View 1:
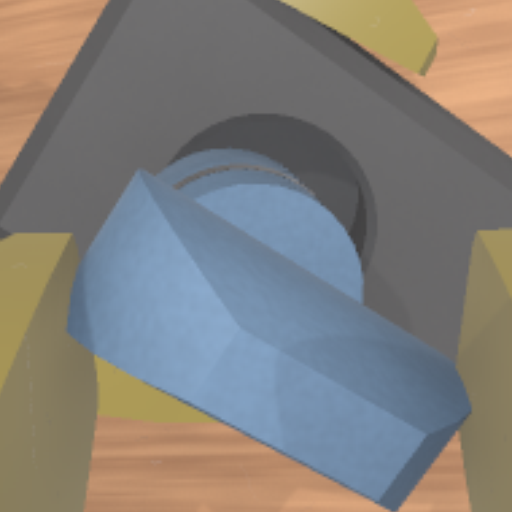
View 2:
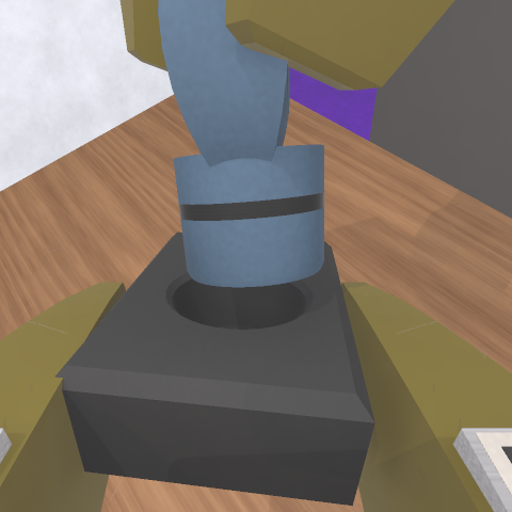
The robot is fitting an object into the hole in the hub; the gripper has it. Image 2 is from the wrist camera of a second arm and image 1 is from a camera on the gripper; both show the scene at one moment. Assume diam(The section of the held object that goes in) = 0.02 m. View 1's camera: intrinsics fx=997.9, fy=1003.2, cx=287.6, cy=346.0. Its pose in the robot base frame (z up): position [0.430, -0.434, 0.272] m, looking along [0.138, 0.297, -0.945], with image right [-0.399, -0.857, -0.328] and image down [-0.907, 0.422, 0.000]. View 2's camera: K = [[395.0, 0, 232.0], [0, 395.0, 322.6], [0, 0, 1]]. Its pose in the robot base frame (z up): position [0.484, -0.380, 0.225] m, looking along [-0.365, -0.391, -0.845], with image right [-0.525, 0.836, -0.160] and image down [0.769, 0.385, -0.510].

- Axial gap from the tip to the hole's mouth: 5.4 mm
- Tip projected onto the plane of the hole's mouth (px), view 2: (253, 301)
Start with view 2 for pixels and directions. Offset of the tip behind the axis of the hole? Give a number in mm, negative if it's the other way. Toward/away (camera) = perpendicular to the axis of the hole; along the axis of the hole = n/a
-3.4
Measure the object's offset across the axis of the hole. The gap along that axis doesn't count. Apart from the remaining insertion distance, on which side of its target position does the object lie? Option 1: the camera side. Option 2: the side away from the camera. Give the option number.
1
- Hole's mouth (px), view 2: (239, 291)
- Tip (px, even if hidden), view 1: (223, 246)
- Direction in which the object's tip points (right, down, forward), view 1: [-0.21, -0.37, 0.90]
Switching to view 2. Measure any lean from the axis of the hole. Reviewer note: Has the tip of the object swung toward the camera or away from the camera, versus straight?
The tip has swung 9° toward the camera.
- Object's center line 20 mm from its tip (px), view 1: (259, 316)
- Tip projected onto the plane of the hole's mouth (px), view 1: (225, 231)
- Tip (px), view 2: (255, 269)
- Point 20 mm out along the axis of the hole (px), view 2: (243, 159)
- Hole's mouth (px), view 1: (264, 228)
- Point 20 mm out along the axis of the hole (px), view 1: (262, 293)
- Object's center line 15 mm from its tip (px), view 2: (248, 160)
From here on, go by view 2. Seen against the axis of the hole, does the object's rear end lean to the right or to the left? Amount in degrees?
6° left
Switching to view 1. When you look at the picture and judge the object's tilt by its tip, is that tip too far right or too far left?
The tip is too far left.
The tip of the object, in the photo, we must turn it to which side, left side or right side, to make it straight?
right
